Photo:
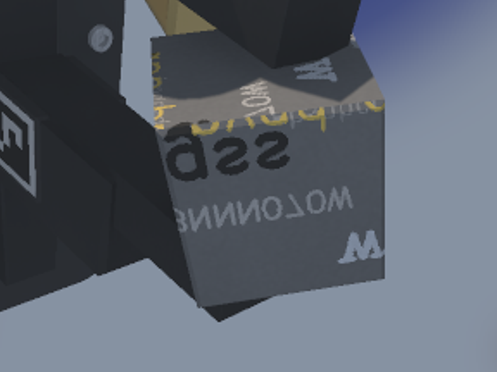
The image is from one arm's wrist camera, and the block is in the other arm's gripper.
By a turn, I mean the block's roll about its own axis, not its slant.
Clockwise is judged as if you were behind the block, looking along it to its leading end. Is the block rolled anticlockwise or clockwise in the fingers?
Clockwise
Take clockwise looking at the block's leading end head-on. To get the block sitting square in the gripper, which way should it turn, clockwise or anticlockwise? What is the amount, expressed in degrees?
Clockwise, 18°
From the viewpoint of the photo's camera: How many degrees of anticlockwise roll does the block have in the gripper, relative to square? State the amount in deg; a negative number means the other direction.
18
